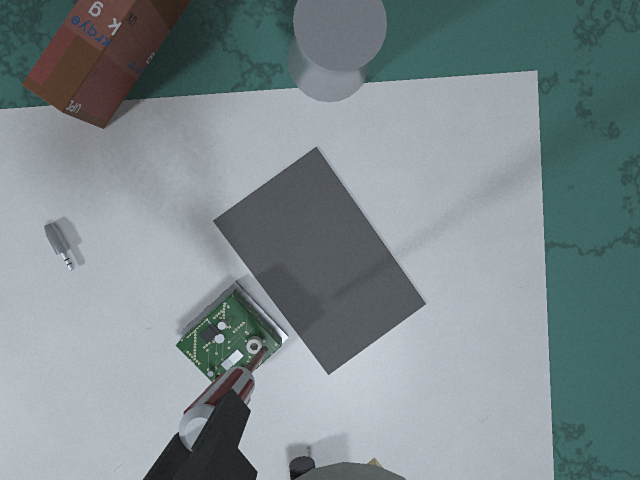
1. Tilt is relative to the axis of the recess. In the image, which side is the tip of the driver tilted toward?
Right
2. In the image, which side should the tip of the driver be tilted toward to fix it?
Left
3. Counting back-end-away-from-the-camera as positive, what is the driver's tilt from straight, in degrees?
-6.6 degrees
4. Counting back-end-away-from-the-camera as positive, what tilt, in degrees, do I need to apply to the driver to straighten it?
6.6 degrees
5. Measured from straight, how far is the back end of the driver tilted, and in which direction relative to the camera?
6.6°, toward the camera
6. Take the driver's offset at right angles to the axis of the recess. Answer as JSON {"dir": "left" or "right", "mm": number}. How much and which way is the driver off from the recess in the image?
{"dir": "right", "mm": 7}
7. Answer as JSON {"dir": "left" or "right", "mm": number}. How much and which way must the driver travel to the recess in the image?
{"dir": "left", "mm": 7}
